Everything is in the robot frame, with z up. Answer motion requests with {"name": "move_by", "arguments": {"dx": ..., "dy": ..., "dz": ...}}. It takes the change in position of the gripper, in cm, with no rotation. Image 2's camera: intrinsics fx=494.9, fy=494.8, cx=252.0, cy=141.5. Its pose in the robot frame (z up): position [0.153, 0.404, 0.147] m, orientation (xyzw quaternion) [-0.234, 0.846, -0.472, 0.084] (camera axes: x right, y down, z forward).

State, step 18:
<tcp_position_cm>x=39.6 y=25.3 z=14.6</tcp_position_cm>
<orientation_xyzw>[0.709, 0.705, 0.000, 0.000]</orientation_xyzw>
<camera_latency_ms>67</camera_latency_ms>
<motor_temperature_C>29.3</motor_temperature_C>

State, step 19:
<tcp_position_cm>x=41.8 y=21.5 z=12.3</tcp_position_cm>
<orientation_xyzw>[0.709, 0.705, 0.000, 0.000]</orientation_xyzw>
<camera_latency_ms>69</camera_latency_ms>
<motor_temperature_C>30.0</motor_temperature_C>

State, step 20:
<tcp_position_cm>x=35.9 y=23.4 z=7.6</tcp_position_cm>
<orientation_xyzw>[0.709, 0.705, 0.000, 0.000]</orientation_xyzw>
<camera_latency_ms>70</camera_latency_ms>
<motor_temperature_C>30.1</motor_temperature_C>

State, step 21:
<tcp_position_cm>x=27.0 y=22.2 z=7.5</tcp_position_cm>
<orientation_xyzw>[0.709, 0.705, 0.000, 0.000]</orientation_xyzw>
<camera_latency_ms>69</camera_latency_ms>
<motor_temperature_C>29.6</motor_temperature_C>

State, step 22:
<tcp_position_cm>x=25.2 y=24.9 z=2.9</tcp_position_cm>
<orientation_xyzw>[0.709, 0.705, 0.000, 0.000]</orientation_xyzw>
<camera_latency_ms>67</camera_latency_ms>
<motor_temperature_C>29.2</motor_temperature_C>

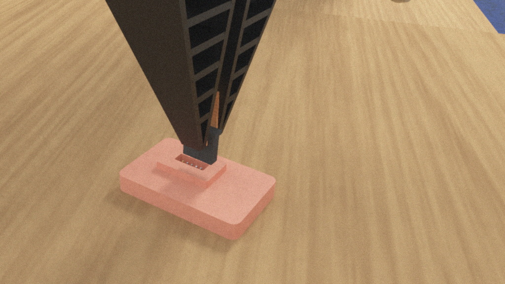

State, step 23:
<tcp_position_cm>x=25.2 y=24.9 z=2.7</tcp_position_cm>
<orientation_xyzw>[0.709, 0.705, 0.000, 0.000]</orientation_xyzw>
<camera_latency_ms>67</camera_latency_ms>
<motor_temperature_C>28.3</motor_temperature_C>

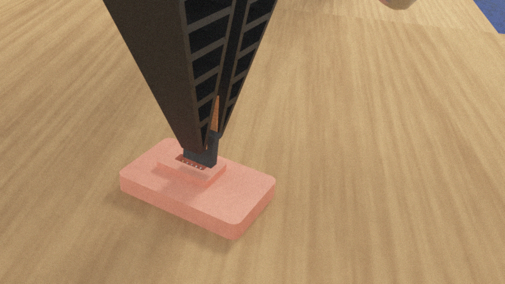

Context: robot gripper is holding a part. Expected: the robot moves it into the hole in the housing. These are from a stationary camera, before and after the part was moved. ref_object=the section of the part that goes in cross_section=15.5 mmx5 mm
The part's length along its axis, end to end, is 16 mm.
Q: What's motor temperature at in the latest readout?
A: 28.3 C
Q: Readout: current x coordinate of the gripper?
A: 25.2
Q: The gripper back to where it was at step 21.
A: {"name": "move_by", "arguments": {"dx": 1.8, "dy": -2.7, "dz": 4.8}}
